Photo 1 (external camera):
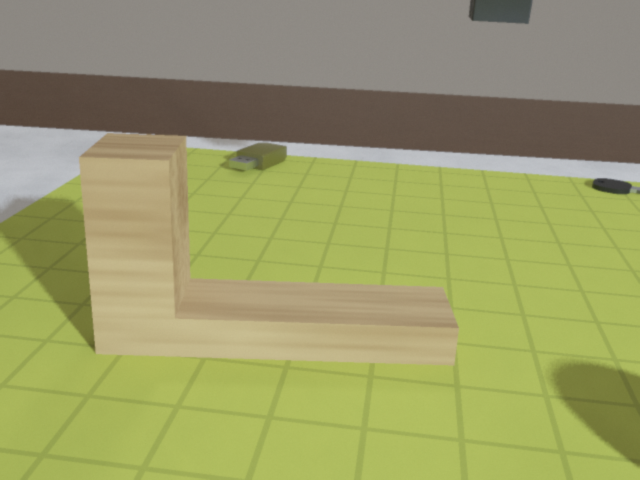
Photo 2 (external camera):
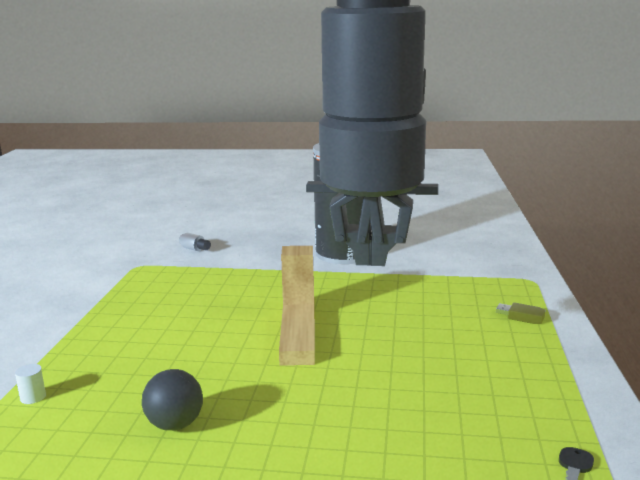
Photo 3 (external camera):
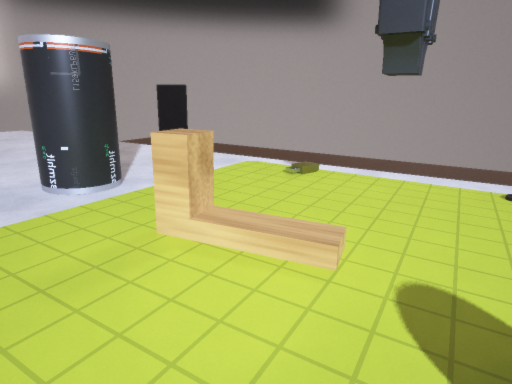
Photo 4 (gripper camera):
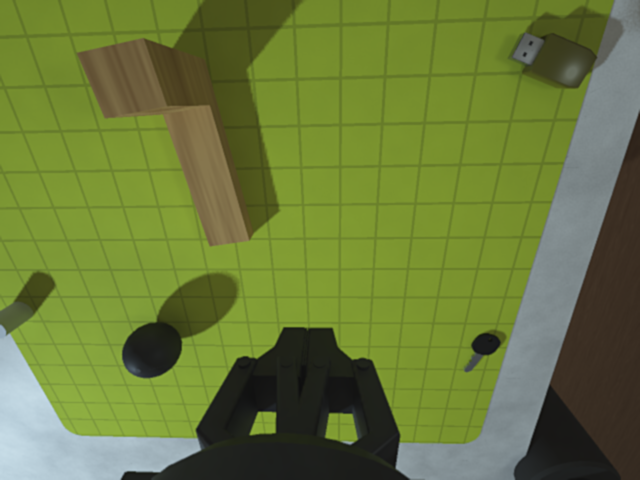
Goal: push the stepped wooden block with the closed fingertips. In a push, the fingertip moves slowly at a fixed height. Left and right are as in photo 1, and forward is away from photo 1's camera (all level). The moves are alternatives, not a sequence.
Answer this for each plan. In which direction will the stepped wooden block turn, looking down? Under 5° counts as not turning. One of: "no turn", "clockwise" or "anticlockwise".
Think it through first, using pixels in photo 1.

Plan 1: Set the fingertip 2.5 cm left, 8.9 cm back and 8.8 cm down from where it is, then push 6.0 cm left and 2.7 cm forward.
Center of mass: (218, 277)
Path: (439, 373) to (233, 318)
Looking along the push, its line passes 0.1 cm left of the center of mass.
The fingertip meets that side 65° from head-on, so it slides along it, and the force ends up right of the center of mass.
That turns it counterclockwise.
Answer: anticlockwise

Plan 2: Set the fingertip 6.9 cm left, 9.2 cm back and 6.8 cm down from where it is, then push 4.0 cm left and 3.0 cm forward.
Center of mass: (218, 277)
Path: (284, 308) to (156, 258)
Looking along the push, its line passes 1.4 cm left of the center of mass.
Pushing on the left turns it clockwise.
Answer: clockwise

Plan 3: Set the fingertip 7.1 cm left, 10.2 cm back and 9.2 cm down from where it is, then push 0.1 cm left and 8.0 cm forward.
Center of mass: (218, 277)
Path: (270, 405) to (283, 277)
Looking along the push, its line passes 1.9 cm right of the center of mass.
Pushing on the right turns it counterclockwise.
Answer: anticlockwise

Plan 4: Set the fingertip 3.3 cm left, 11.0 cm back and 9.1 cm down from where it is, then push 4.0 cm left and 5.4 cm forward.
Center of mass: (218, 277)
Path: (422, 428) to (276, 319)
Looking along the push, its line passes 1.6 cm right of the center of mass.
Pushing on the right turns it counterclockwise.
Answer: anticlockwise
